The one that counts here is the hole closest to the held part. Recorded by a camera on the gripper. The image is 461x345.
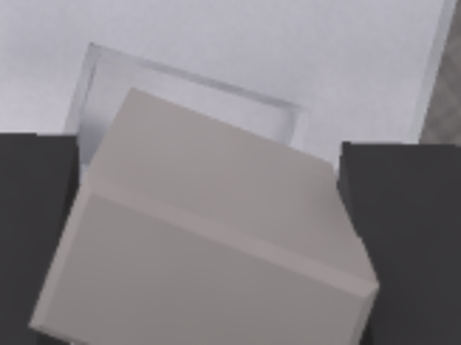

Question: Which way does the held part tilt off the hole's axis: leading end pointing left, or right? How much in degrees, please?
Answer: Right, 1°
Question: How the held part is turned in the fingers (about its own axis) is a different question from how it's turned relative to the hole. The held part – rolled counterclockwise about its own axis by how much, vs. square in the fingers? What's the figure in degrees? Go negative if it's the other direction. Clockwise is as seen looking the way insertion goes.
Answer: -19
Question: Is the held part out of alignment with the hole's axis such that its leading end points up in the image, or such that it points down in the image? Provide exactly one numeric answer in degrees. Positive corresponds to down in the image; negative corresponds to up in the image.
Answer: -2
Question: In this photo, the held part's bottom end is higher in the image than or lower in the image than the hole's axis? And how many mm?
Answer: Lower, 0.9 mm
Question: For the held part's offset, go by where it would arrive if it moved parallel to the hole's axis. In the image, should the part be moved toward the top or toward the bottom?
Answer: Top
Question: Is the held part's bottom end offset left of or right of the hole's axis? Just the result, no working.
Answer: Right
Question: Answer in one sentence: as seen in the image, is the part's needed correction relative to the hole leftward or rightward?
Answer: Its needed correction is leftward.
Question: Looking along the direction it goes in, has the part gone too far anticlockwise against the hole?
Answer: No
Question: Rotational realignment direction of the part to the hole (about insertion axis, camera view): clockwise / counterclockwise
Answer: counterclockwise
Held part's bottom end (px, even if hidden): [211, 175]
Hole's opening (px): [180, 144]
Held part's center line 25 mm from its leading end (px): [204, 287]
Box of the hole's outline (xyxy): [60, 54, 299, 236]
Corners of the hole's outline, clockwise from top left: [95, 54], [299, 116], [265, 236], [60, 173]
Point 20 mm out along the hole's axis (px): [171, 200]
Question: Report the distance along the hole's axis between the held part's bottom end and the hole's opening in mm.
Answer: Can't tell exactly when looking along the axis: roughly 0 to 11 mm. A look from the side would settle it.
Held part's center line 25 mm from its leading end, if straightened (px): [211, 272]
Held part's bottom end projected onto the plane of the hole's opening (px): [211, 153]
